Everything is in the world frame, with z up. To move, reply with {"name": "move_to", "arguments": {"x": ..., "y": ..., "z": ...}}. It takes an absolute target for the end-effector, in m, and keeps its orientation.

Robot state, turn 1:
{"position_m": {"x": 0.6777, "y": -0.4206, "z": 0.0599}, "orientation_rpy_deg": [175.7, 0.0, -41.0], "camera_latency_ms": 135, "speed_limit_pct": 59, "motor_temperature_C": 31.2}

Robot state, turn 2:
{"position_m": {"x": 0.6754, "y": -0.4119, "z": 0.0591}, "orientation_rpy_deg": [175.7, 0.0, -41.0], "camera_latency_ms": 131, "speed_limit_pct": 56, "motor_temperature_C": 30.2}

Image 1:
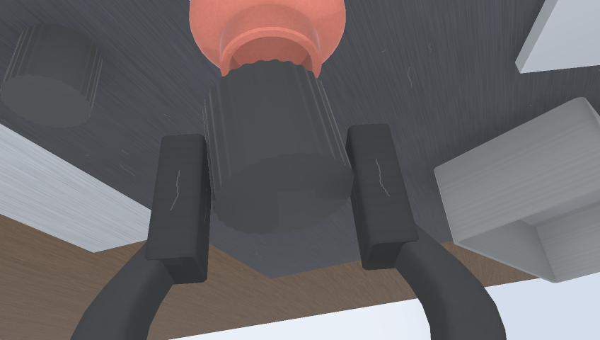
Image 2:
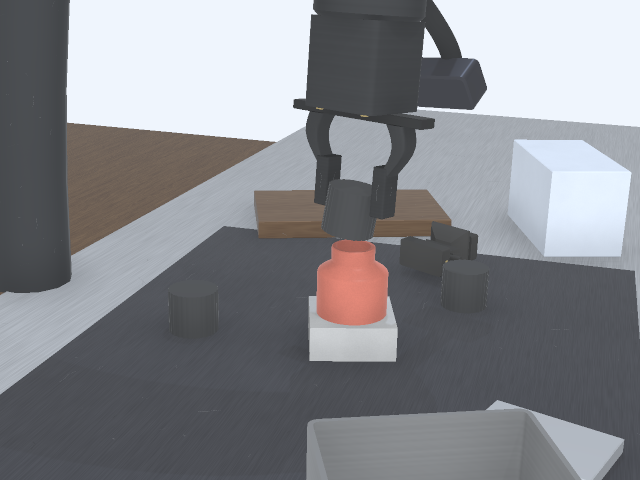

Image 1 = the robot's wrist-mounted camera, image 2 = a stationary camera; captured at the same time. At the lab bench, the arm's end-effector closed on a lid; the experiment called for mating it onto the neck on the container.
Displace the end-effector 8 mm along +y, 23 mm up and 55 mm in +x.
{"name": "move_to", "arguments": {"x": 0.7304, "y": -0.4039, "z": 0.0821}}
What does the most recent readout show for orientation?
[175.7, 0.0, -41.0]
